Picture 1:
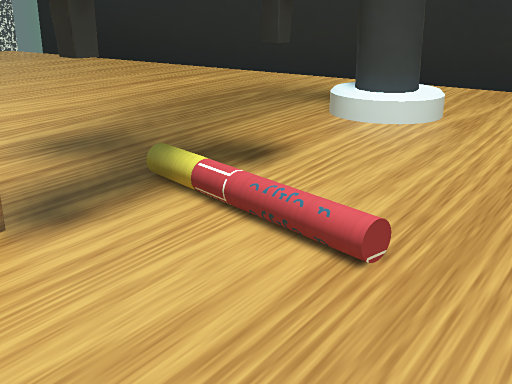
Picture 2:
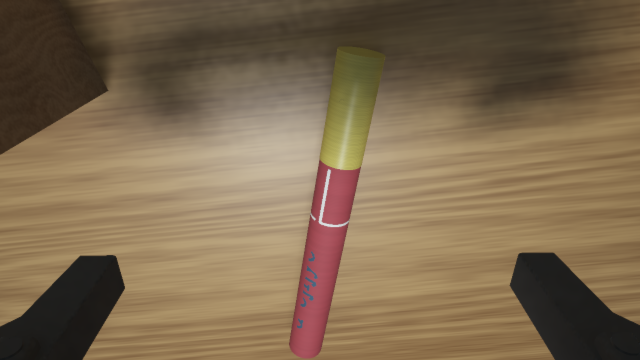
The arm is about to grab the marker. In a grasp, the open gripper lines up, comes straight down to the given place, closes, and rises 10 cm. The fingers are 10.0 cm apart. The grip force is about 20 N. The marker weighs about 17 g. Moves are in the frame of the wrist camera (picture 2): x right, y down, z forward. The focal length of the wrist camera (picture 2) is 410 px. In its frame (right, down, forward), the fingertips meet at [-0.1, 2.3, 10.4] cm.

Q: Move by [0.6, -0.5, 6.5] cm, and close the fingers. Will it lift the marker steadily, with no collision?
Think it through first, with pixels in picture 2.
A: Open fingertips: [212, 225] and [455, 223]
Their height above the table: 0.7 cm
Way in: clear.
The fingers overlap it by 0.9 cm from their tips.
Width at the pads: 1.6 cm
Once gripped, the pads press on it about 5° from head-on.
Weight: about 17 g
Center of mass: [328, 225], 0.1 cm horizontally from the middle of where it's gripped
The pads can hold that.
Answer: Yes
